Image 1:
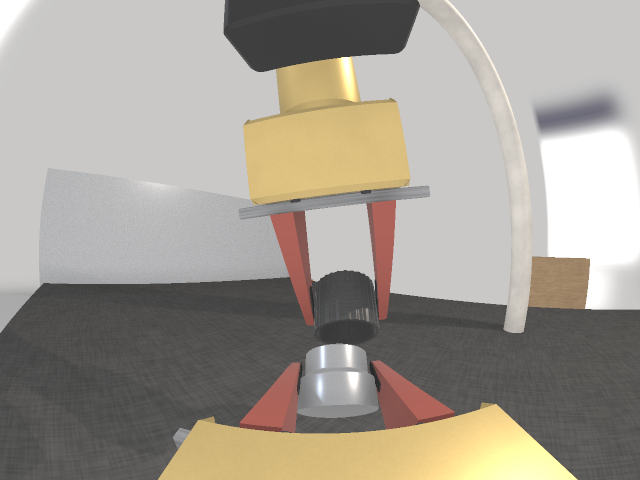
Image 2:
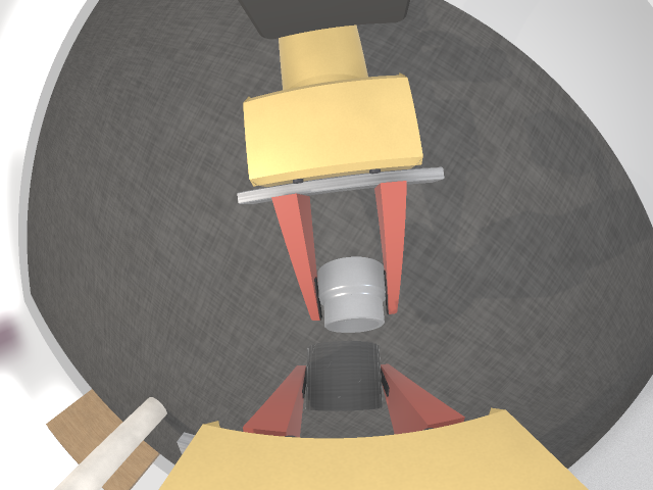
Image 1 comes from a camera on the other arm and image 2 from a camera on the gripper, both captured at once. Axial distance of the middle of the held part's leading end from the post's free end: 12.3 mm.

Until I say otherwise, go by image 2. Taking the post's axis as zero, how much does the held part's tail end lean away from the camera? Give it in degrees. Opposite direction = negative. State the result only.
-2

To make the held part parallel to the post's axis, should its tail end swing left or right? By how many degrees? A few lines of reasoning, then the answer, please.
Leading end at [343, 348]
30 mm back along its center line: [344, 405]
If it were straight, that would be at [345, 405]
The difference has a component of 1.2 px left
At about 2.04 px/mm, that's 1.2 / 2.04 = 0.6 mm
Its tail end leans asin(0.6 / 30) = 1° that way, so its leading end points right
Answer: Right, 1°

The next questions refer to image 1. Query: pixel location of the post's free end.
[335, 355]

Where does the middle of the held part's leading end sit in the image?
[346, 334]

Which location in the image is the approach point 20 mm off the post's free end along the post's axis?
[334, 324]

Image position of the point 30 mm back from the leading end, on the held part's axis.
[344, 291]

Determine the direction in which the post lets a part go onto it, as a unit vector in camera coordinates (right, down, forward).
[0.00, 0.65, -0.76]

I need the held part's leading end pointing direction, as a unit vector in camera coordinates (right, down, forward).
[-0.02, 0.69, -0.73]

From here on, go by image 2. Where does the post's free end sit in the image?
[354, 326]

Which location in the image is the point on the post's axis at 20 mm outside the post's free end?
[356, 362]

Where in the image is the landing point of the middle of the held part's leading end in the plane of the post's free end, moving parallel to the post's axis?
[342, 326]

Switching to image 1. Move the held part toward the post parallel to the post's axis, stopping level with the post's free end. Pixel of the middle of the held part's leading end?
[348, 354]
